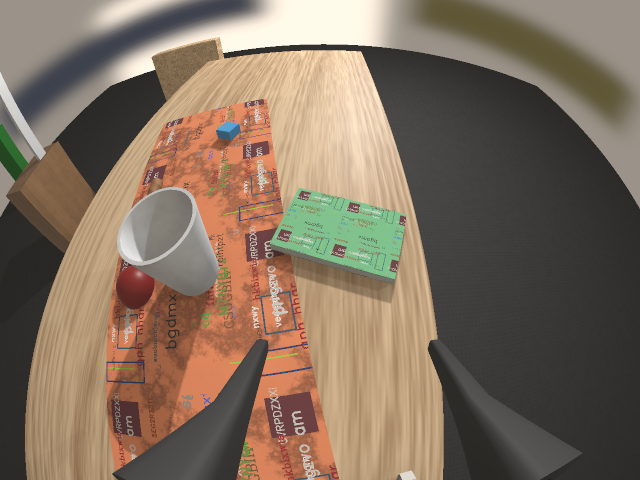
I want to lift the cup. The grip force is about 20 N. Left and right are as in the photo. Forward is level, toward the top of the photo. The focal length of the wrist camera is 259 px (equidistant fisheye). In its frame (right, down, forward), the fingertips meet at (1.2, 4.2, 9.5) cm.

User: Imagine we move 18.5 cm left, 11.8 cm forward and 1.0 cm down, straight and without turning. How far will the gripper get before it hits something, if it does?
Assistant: All the way
